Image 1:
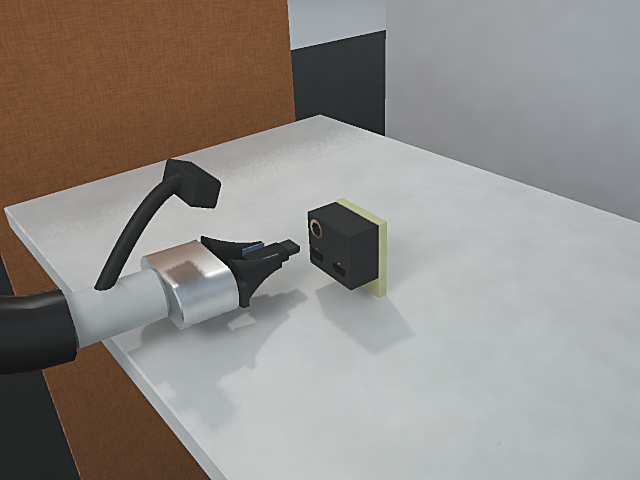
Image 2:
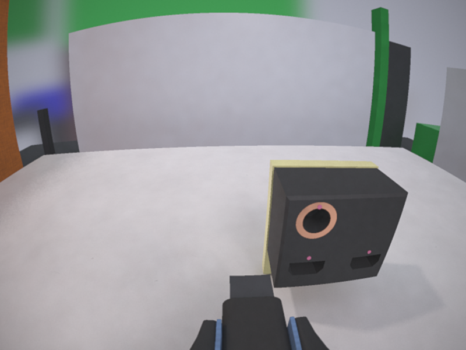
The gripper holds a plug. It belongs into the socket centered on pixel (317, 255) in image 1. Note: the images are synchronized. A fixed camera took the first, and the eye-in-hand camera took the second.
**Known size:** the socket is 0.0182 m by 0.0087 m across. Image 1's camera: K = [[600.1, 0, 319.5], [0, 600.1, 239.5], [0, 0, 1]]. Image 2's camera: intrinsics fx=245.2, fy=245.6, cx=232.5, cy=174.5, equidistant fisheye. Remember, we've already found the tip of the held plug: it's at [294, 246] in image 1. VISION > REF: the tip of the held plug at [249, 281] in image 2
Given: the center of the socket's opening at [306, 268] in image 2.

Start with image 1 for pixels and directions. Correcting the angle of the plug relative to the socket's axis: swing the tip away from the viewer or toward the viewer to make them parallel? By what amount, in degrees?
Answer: 1° toward
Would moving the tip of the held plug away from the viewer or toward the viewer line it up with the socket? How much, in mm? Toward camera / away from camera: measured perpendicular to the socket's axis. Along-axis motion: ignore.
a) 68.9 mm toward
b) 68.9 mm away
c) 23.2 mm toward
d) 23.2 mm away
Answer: c
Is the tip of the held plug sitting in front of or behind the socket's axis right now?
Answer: Behind
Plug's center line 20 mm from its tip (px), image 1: [277, 252]
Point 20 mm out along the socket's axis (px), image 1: [299, 262]
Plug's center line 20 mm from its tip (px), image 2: [252, 316]
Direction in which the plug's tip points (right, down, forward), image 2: [-0.02, -0.37, 0.93]
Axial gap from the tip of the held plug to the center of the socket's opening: 6.8 mm
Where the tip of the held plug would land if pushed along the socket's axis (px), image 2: [248, 271]
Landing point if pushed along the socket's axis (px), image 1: [300, 243]
